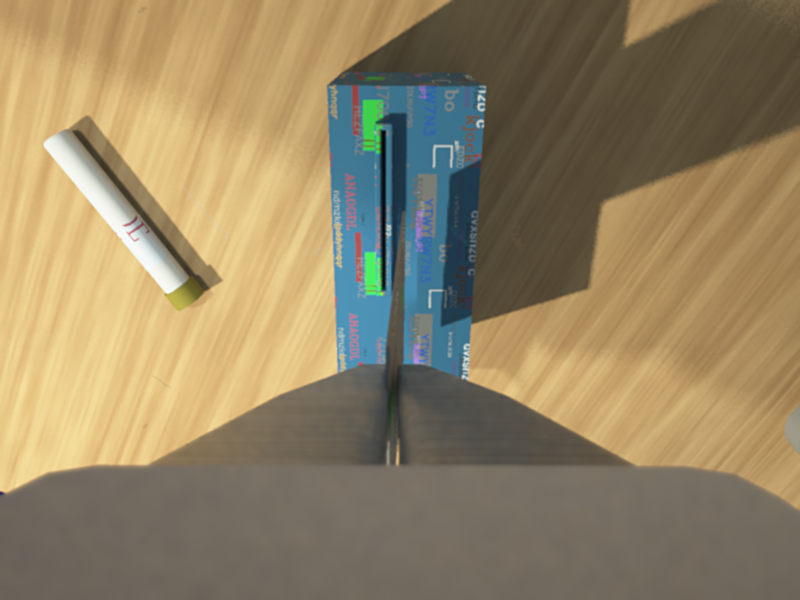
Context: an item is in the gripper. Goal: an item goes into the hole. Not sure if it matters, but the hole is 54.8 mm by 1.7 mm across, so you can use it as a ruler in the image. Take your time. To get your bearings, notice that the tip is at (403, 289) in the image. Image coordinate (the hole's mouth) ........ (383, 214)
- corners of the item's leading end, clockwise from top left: (402, 215), (405, 215), (403, 356), (401, 356)
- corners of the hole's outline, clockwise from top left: (380, 132), (386, 132), (386, 289), (381, 289)
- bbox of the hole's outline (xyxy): [380, 132, 386, 289]
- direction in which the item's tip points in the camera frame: [0.04, -0.43, 0.90]
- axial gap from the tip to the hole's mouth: 9.8 mm
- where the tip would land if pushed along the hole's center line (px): (402, 278)

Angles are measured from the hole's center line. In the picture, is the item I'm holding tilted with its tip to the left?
No

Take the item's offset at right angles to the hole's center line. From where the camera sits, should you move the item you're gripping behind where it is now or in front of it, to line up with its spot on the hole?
In front

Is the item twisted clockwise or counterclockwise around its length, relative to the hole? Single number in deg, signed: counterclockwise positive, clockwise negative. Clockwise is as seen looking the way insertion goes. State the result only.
0

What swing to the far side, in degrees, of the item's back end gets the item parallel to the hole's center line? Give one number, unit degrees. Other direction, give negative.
-1
